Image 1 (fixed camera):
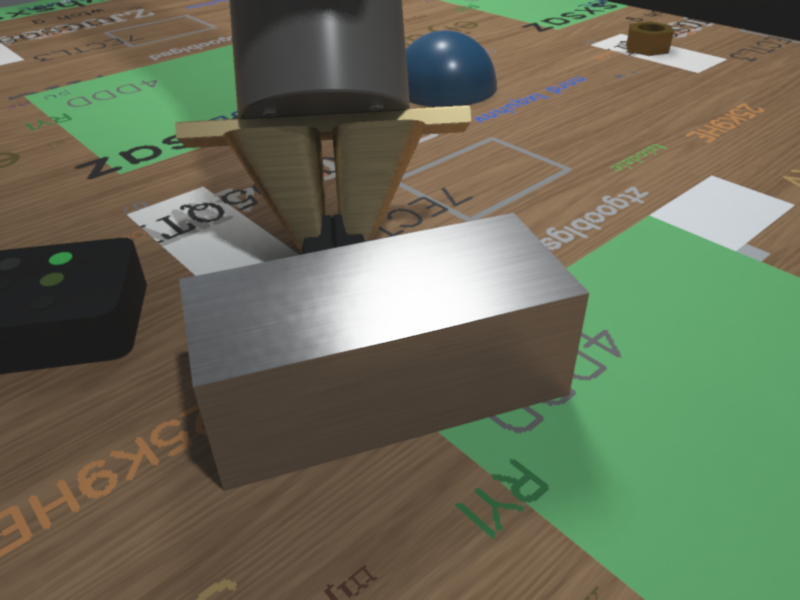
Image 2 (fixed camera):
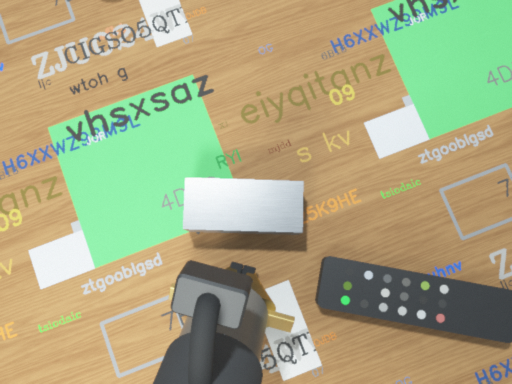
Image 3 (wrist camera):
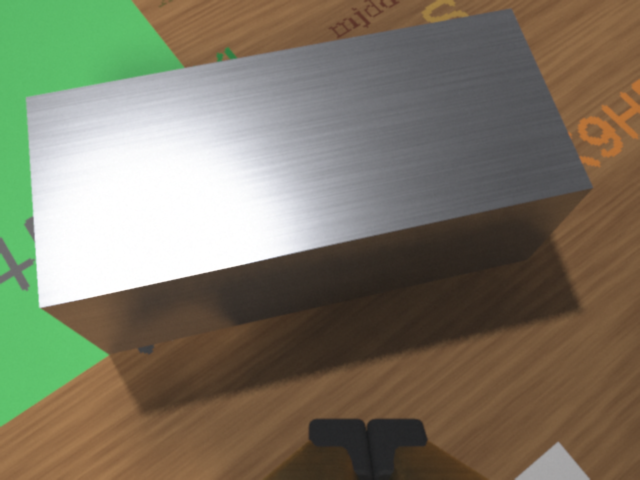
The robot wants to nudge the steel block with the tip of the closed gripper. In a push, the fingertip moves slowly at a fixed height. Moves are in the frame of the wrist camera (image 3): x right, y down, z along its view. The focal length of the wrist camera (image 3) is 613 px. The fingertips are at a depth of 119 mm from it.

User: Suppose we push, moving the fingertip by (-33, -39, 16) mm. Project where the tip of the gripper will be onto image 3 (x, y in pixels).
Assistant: (211, 244)

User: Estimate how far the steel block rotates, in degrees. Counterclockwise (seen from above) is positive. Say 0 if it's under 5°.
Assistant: -26
